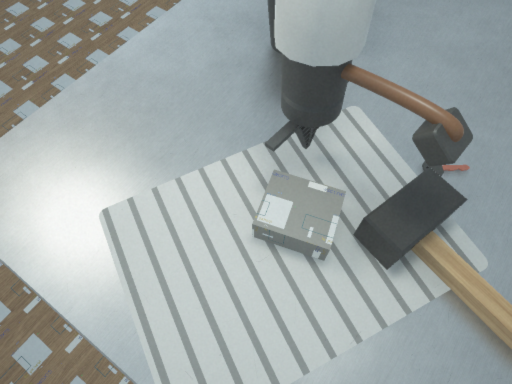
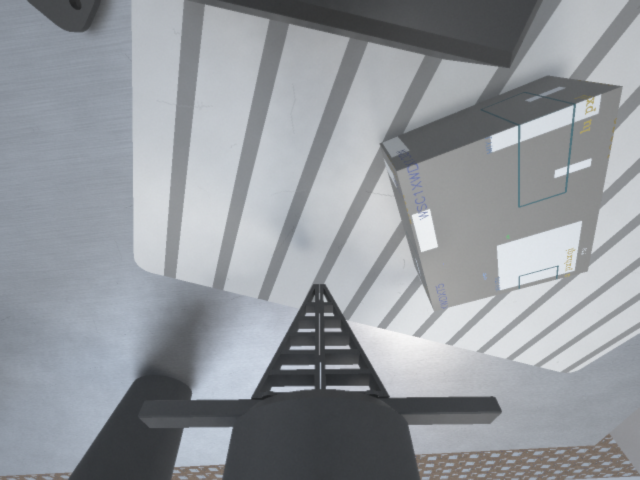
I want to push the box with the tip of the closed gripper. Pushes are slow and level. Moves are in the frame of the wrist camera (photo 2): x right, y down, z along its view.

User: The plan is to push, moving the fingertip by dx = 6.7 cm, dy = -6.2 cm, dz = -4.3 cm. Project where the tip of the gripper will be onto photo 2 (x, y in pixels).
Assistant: (482, 153)

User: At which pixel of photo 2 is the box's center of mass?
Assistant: (483, 207)

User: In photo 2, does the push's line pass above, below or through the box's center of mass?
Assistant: Above it

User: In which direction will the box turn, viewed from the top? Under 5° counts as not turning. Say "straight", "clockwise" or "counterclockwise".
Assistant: clockwise

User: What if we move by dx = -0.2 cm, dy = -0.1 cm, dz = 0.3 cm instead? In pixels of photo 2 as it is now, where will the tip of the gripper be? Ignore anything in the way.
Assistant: (315, 284)

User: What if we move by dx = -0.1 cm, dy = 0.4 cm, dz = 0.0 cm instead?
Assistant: (317, 293)

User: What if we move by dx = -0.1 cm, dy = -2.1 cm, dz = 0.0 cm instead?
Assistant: (318, 250)

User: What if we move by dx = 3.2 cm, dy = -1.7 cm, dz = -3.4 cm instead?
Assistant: (390, 261)
